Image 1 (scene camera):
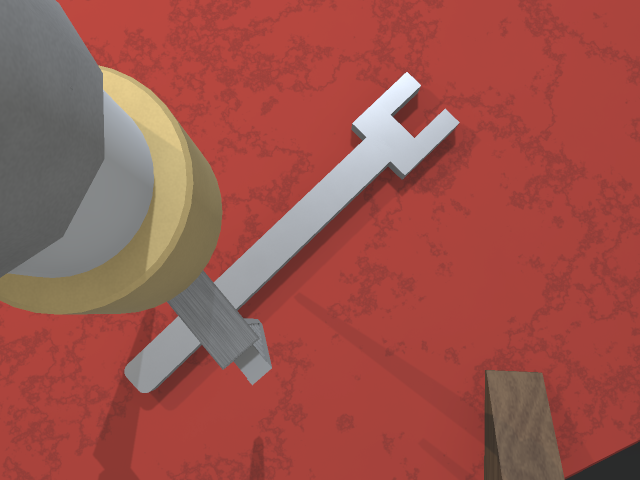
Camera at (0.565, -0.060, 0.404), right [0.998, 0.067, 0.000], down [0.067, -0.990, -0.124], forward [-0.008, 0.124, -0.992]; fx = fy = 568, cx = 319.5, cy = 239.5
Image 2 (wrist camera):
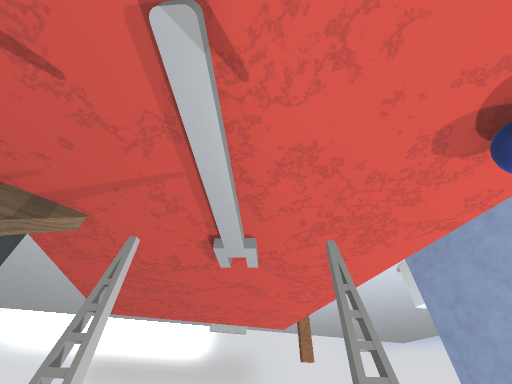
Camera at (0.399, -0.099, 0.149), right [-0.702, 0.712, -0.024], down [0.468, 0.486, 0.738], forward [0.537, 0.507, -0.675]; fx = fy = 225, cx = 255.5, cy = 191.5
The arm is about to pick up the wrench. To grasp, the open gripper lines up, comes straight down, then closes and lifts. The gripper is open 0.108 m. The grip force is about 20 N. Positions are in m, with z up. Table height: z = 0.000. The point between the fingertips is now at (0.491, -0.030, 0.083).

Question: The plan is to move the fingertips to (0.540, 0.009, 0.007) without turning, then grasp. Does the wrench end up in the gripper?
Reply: Yes.

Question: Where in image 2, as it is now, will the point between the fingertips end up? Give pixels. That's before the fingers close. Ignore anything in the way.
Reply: (237, 205)

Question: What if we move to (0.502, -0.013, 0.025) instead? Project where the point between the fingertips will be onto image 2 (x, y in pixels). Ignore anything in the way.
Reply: (245, 190)

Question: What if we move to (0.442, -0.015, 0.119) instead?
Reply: (336, 294)

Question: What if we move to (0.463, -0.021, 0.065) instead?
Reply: (276, 202)

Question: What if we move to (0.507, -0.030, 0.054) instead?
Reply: (220, 212)
